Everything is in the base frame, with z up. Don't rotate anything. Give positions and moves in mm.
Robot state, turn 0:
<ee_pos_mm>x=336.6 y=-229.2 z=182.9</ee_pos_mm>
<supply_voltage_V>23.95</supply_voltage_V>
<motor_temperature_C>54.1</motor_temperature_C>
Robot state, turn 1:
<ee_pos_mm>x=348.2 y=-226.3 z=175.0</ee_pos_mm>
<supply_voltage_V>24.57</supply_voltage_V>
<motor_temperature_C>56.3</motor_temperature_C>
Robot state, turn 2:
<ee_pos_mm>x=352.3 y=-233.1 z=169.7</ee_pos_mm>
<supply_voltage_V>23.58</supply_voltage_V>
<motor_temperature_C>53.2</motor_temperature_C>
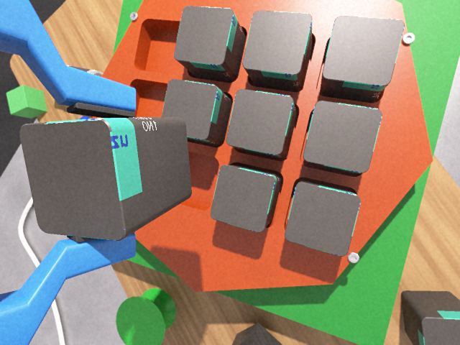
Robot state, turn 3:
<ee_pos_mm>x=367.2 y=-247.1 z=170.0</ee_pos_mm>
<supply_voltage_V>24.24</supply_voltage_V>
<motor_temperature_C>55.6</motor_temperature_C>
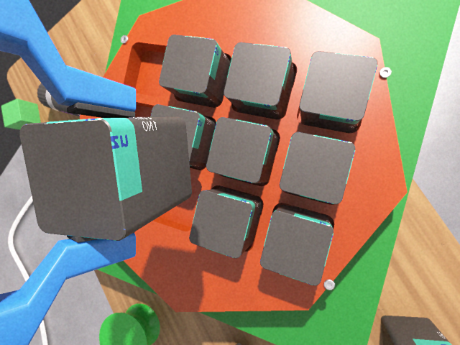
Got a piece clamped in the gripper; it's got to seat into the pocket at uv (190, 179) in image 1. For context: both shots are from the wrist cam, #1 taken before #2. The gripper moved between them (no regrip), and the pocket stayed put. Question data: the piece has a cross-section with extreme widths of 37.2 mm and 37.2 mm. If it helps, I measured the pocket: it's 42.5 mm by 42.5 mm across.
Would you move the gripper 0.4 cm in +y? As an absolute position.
x=367.2 y=-243.1 z=170.0
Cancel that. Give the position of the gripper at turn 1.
x=348.2 y=-226.3 z=175.0
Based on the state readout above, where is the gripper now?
x=367.2 y=-247.1 z=170.0
